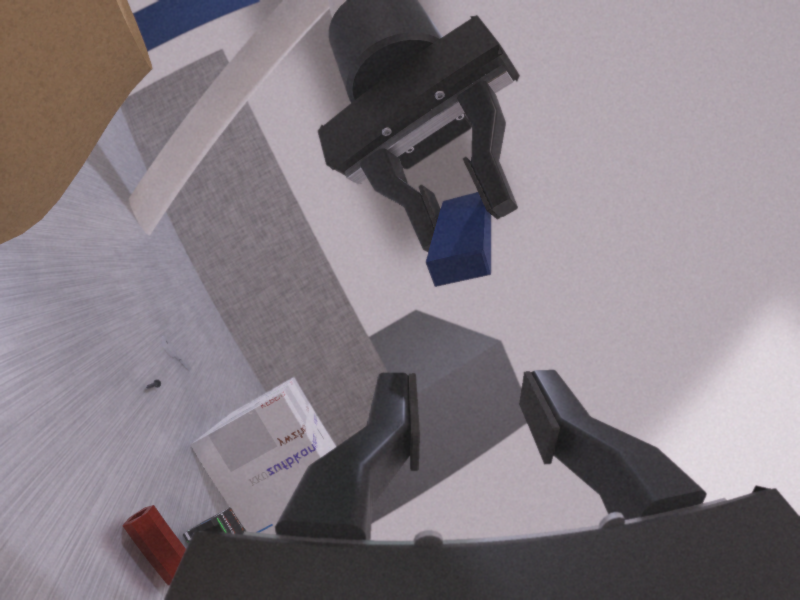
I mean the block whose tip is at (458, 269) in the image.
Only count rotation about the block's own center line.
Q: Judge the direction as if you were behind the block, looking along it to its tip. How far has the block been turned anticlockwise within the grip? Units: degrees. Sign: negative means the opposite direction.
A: 16
